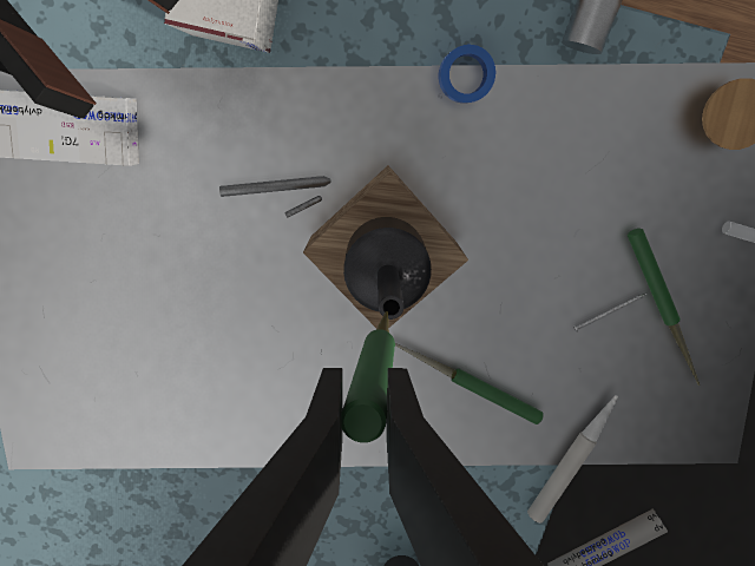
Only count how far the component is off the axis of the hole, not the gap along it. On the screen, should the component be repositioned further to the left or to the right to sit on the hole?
It should be repositioned further to the right.

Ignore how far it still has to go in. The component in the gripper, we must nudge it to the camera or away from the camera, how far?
To the camera, 0.9 mm.

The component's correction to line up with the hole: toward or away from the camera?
Toward

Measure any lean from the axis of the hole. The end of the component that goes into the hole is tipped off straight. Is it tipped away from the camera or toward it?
away

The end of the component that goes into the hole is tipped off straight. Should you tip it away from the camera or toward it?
toward

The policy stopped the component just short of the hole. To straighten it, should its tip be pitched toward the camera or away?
Its tip should be pitched toward the camera.

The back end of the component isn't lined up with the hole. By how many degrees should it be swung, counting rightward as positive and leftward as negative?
+3°
